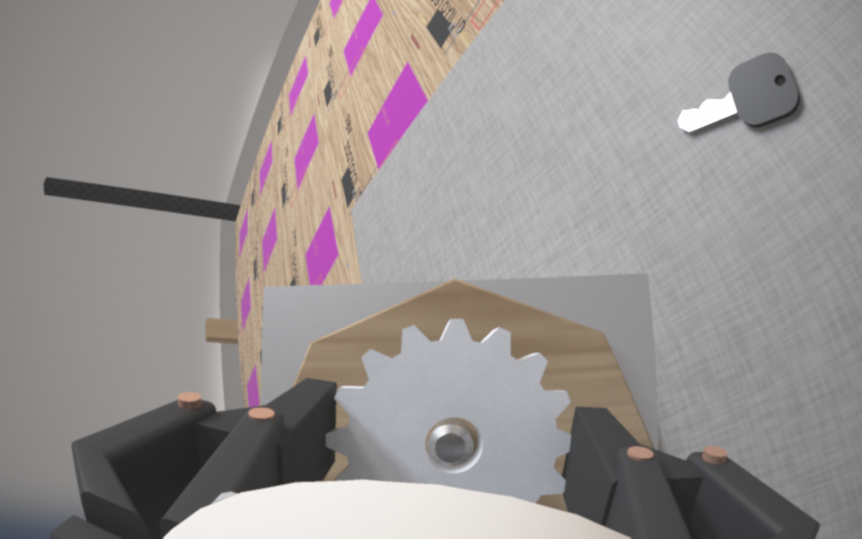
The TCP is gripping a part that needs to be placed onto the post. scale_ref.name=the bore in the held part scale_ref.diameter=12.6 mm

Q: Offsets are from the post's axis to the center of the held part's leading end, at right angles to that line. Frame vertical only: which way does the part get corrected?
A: Toward the bottom

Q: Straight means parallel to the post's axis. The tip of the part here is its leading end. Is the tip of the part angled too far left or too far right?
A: Too far left
